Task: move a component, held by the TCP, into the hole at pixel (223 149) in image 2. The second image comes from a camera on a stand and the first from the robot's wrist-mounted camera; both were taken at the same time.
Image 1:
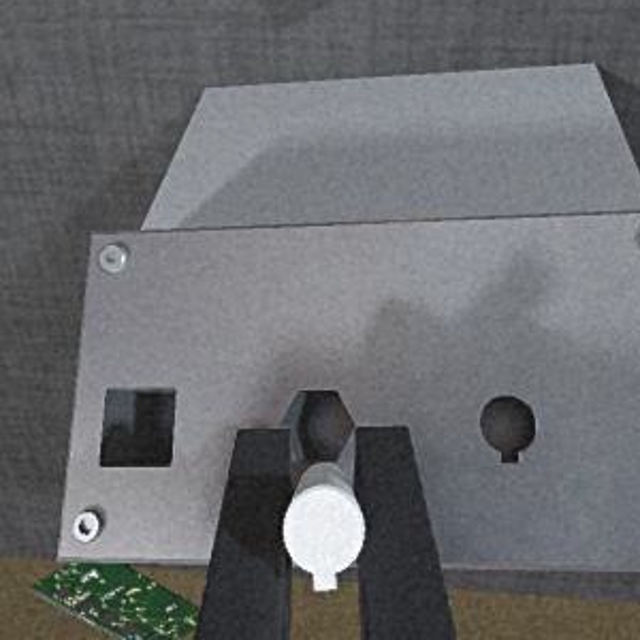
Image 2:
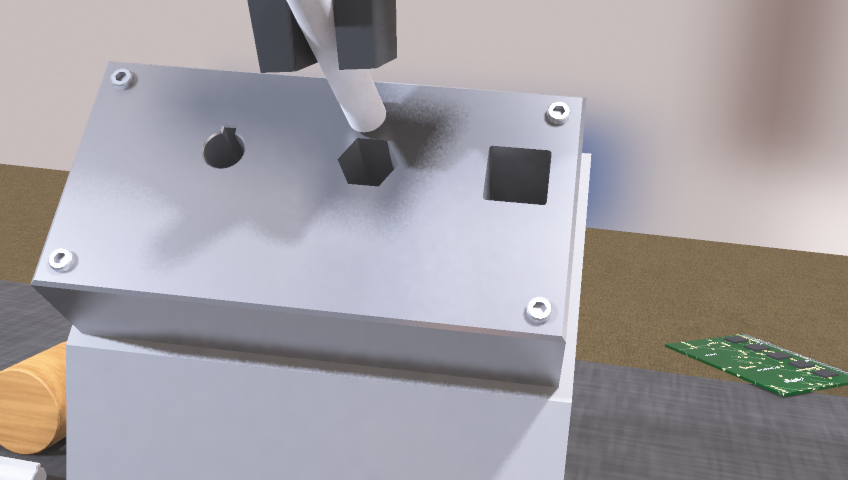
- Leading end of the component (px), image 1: (323, 490)
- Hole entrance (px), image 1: (507, 424)
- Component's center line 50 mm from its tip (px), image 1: (324, 529)
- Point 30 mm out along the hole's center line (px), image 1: (520, 420)
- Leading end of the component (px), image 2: (367, 117)
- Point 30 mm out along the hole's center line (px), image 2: (182, 63)
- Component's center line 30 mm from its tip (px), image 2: (323, 23)
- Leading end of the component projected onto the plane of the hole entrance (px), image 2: (369, 122)
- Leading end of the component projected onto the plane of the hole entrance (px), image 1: (325, 489)
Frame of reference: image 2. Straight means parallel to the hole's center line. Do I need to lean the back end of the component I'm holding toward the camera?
Yes.
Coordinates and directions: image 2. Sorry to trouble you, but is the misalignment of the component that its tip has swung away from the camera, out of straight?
No
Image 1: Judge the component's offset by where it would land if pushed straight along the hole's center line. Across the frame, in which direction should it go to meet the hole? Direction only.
right
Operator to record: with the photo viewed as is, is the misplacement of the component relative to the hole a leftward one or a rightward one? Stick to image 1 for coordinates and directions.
Leftward
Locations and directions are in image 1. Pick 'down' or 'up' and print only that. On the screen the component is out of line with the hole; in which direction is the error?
down
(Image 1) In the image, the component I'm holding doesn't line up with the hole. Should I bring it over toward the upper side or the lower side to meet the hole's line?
upper
